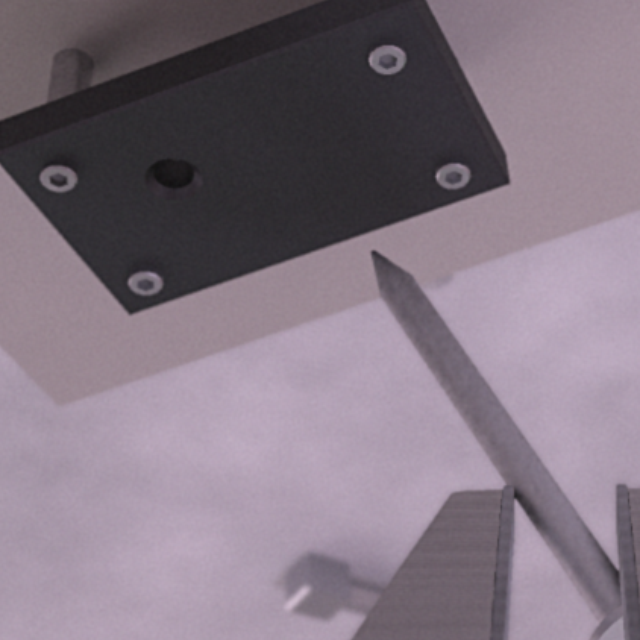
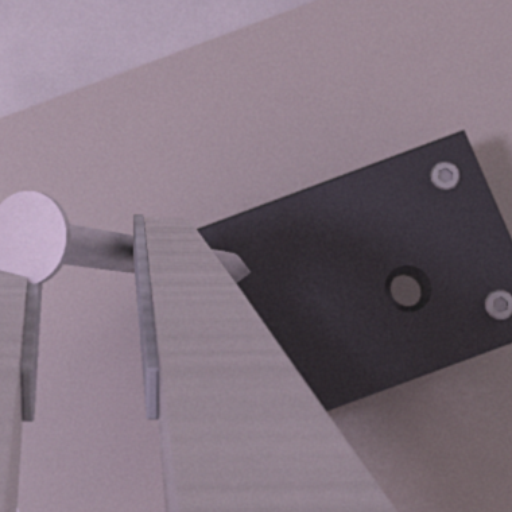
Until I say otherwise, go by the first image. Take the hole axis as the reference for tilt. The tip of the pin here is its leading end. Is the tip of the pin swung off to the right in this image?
No.
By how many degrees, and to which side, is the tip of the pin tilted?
22° to the left
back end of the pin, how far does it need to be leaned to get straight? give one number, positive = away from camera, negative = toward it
+4°
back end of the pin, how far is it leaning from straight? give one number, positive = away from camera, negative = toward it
-4°
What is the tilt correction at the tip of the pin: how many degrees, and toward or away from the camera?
4° toward the camera
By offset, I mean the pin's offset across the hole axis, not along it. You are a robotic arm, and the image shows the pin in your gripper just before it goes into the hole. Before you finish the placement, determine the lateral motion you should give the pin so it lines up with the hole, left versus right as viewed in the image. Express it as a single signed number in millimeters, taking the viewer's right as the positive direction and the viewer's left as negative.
-22.7 mm
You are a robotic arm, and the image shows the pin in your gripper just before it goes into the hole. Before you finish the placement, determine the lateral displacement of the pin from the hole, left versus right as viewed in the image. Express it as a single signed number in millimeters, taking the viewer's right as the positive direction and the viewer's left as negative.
+22.7 mm
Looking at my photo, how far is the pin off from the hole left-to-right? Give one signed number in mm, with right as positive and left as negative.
+22.7 mm
